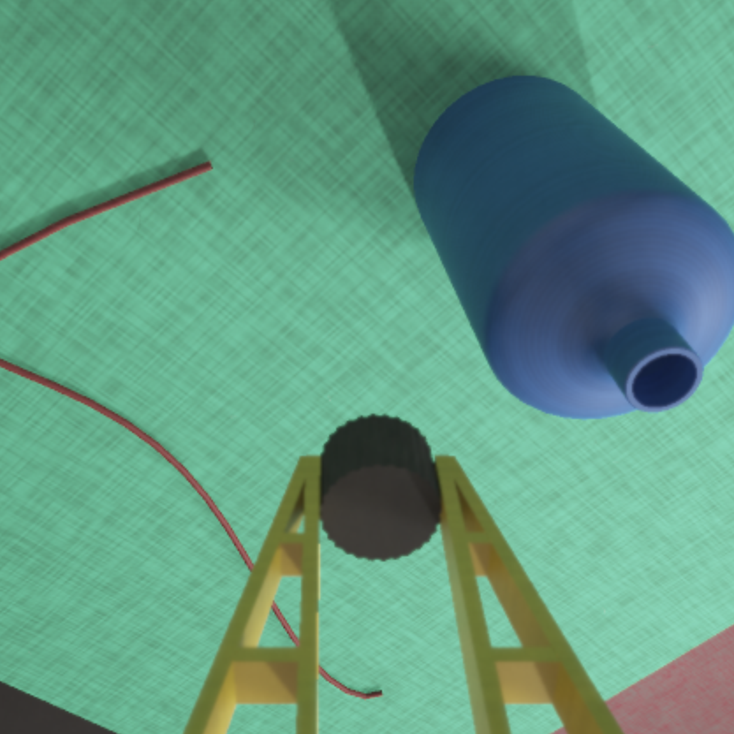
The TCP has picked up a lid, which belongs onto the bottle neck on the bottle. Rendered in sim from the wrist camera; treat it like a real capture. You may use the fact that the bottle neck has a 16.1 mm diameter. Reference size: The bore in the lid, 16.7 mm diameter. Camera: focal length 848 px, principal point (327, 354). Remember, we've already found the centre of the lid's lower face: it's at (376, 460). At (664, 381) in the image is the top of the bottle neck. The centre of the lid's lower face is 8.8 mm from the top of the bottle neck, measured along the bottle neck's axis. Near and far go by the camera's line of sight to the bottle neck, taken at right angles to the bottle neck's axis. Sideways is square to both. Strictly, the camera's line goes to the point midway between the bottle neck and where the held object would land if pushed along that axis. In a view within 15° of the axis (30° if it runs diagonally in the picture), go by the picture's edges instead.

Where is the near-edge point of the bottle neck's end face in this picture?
(654, 352)
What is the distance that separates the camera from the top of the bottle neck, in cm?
18.2 cm
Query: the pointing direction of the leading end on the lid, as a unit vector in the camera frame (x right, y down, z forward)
[0.00, -0.48, 0.88]
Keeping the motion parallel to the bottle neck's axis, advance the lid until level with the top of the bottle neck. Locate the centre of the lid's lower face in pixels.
(369, 432)
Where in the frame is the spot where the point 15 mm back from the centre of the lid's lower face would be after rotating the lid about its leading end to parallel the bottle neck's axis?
(388, 516)
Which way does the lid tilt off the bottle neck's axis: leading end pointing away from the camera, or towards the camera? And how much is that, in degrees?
away, 7 degrees
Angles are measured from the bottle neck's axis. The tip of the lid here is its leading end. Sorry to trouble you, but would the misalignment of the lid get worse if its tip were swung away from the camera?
Yes
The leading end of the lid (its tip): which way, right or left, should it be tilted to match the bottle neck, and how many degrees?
Left, 3°
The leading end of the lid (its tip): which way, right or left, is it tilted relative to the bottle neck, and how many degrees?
Right, 3°
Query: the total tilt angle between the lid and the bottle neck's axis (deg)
7 degrees
